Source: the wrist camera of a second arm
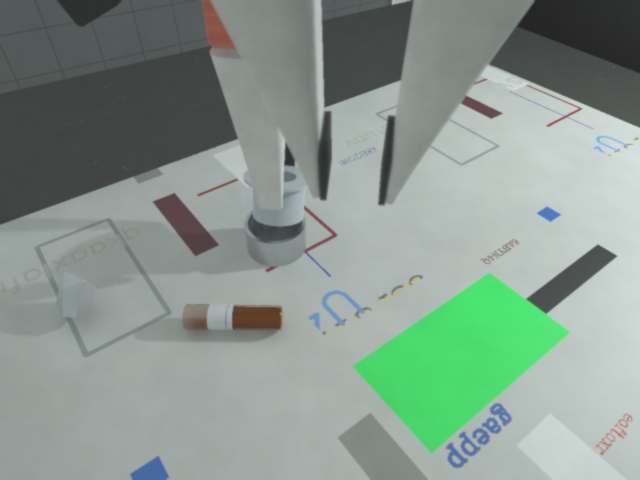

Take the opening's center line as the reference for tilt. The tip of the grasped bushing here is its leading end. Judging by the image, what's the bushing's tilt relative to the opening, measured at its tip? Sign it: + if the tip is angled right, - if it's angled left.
-5°

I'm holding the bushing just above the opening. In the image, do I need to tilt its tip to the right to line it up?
Yes

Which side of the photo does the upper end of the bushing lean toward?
The right.

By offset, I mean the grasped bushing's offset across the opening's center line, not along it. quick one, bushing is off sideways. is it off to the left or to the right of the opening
to the right

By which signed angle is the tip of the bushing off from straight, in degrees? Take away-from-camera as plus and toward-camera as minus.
-16°
